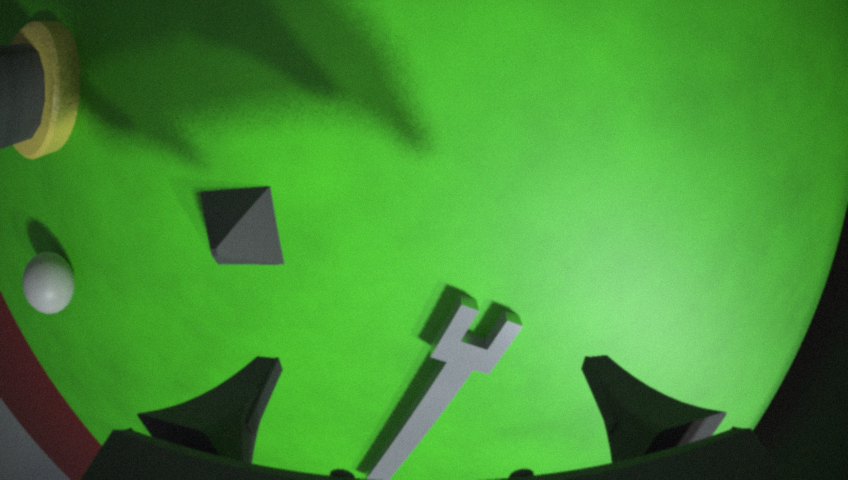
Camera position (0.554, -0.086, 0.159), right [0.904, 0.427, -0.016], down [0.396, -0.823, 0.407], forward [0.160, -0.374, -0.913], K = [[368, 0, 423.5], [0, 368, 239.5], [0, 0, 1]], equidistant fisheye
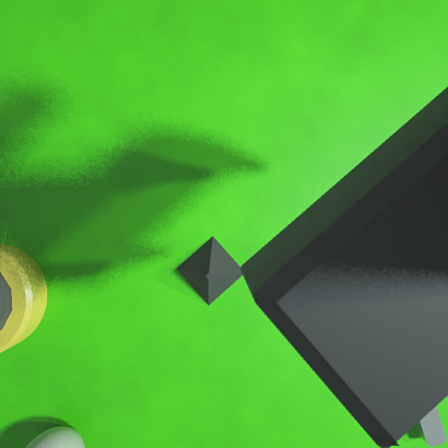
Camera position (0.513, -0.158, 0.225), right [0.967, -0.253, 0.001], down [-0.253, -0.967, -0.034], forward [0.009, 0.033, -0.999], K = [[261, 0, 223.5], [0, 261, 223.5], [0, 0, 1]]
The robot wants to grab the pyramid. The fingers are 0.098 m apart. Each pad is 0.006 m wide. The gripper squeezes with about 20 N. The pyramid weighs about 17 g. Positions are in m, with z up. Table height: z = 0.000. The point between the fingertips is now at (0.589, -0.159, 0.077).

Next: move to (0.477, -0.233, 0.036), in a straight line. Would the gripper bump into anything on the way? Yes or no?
No

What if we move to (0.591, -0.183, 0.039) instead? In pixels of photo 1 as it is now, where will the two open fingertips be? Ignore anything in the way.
(300, 342) and (524, 344)

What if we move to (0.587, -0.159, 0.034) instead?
(309, 293) and (545, 292)

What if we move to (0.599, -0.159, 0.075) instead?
(310, 372) and (602, 366)

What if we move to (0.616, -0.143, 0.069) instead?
(376, 348) and (652, 335)

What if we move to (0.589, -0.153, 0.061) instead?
(298, 323) and (577, 321)

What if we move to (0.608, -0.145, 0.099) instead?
(330, 413) and (673, 391)

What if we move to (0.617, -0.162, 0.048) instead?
(367, 346) and (603, 339)
